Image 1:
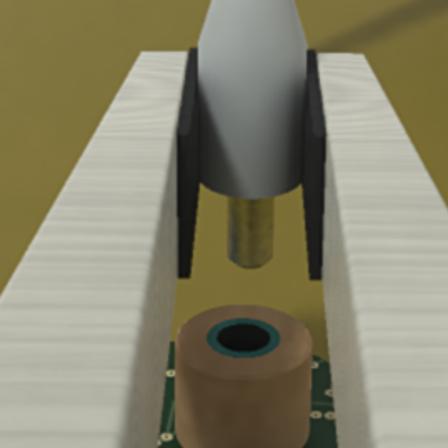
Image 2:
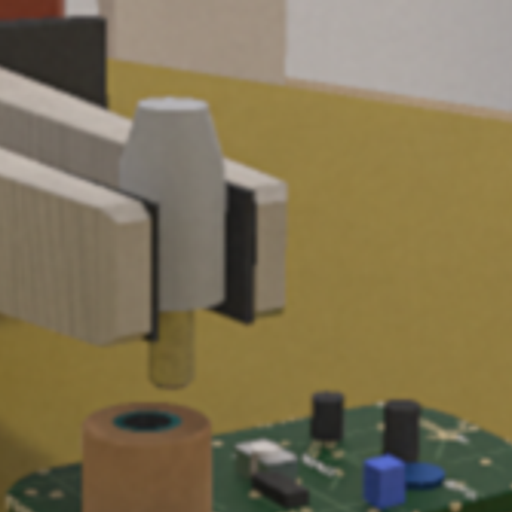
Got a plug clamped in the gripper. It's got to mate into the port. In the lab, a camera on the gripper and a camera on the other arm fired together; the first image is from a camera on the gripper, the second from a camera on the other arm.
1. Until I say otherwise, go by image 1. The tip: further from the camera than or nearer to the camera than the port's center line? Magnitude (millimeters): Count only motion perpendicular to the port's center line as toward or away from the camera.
6.2 mm further
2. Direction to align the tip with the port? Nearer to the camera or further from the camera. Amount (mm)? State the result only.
6.2 mm nearer
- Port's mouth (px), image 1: (243, 337)
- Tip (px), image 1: (250, 261)
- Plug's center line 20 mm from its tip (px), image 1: (251, 103)
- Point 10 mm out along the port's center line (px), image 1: (244, 260)
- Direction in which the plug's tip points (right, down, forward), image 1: [-0.01, 0.95, 0.32]
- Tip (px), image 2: (171, 384)
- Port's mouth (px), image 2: (147, 421)
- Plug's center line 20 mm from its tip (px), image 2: (172, 222)
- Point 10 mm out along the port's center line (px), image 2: (147, 344)
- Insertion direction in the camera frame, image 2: [-0.04, 0.96, 0.28]
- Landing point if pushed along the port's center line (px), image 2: (170, 436)
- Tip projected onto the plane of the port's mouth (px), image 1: (249, 310)
